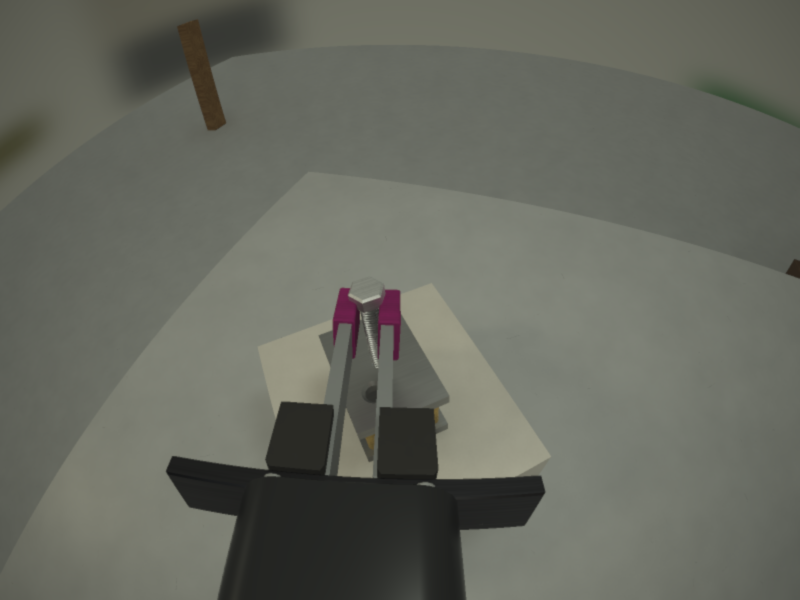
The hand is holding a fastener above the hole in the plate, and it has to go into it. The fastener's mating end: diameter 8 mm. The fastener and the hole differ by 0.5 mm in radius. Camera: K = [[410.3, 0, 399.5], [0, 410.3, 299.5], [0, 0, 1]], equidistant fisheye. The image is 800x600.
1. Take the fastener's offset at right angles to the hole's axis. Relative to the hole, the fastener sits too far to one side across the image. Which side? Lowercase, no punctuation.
right
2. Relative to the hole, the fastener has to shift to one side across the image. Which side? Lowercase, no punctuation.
left
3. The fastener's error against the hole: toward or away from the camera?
Away
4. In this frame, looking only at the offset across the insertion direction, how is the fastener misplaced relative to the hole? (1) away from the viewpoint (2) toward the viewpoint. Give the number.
1
